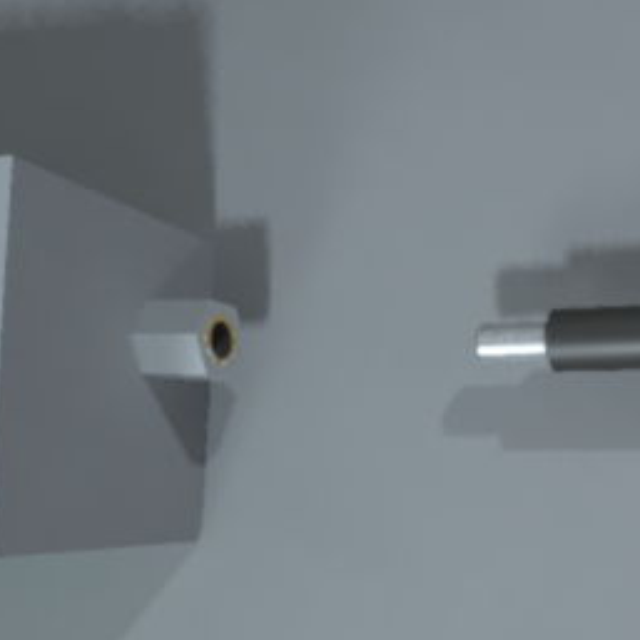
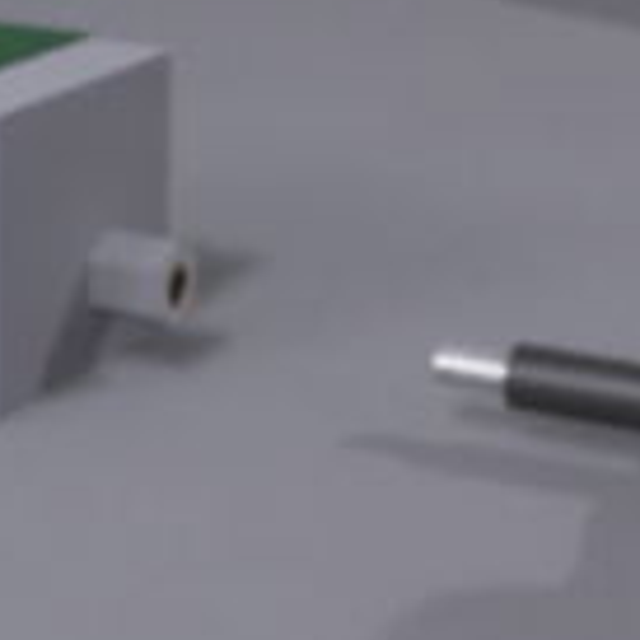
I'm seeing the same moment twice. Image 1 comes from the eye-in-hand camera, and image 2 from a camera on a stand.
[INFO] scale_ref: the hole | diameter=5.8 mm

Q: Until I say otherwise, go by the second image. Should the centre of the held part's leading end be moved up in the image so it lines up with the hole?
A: yes

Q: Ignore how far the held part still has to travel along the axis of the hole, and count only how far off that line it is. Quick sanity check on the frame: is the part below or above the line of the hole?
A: Below

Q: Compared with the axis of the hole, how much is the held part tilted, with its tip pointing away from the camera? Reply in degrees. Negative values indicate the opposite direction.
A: -2

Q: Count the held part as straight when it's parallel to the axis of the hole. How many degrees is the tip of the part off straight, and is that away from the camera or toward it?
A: 2°, toward the camera

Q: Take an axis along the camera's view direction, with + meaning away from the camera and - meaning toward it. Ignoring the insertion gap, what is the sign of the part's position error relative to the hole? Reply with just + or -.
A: +

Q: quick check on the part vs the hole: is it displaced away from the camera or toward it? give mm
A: away from the camera, 2 mm

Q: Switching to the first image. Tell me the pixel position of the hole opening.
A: [221, 340]

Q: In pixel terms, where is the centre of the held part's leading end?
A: [478, 342]

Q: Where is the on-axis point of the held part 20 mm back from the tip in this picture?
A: [618, 338]

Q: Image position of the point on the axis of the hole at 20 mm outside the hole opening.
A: [343, 339]

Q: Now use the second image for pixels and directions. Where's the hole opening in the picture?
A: [176, 285]

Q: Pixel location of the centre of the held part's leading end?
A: [436, 361]

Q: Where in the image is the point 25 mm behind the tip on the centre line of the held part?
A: [619, 394]

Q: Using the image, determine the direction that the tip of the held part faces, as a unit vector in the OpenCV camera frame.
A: [-0.86, -0.10, 0.50]

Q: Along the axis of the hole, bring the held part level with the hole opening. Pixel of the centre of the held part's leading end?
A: [176, 314]

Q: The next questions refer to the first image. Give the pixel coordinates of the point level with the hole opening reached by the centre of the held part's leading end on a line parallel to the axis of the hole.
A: [237, 343]

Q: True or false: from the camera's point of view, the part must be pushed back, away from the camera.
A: False

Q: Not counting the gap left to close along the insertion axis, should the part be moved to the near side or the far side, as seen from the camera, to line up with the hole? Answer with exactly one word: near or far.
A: near
